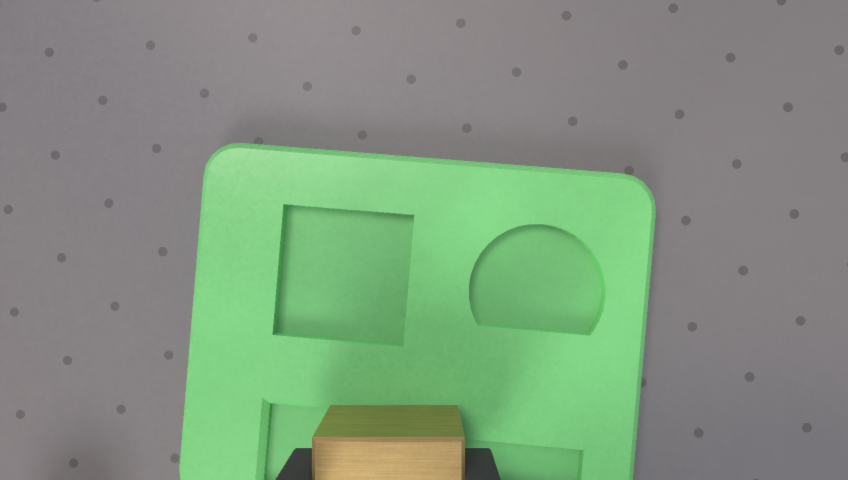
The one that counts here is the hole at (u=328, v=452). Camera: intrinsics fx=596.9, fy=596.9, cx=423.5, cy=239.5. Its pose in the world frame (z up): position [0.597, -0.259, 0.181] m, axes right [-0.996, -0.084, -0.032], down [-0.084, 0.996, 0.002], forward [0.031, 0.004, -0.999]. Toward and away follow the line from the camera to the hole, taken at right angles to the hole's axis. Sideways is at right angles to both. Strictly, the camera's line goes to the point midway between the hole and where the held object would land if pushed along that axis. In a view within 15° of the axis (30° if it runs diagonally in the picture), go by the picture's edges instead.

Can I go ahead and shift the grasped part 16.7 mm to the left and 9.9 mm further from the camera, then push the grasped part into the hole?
No. Twist the grasped part 5° clockwise, as seen from its back end. Then make that move, and slide it straight in.

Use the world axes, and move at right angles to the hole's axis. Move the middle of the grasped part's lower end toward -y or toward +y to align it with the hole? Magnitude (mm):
+y, 4.8 mm

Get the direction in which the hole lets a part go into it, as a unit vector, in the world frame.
[0.00, 0.00, -1.00]

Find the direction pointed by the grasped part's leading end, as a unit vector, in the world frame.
[0.03, 0.00, -1.00]

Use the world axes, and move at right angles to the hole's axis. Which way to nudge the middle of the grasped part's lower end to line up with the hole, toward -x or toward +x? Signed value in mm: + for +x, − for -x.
18.8

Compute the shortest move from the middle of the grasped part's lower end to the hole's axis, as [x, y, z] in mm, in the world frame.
[18.8, 4.8, 0.0]

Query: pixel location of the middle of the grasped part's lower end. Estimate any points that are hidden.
x=394, y=445

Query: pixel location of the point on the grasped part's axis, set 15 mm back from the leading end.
x=391, y=465

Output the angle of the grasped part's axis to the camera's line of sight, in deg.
19°

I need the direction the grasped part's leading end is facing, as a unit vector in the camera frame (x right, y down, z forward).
[0.00, 0.00, 1.00]

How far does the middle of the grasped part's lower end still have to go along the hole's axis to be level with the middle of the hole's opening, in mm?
2.1 mm

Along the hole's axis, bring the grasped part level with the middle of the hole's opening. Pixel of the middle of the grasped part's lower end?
x=395, y=442
